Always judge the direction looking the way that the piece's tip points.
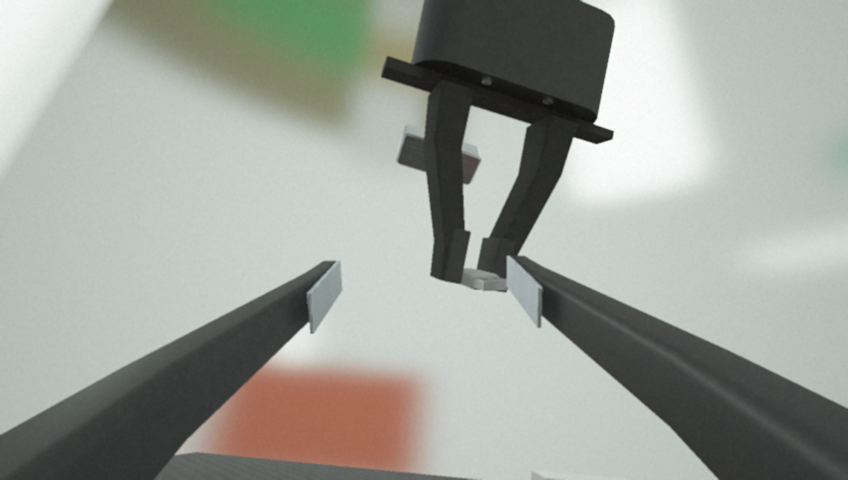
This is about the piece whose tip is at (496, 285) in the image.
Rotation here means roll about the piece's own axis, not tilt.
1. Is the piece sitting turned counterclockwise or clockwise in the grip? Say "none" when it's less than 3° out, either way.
Clockwise
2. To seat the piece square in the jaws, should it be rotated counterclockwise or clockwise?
Counterclockwise
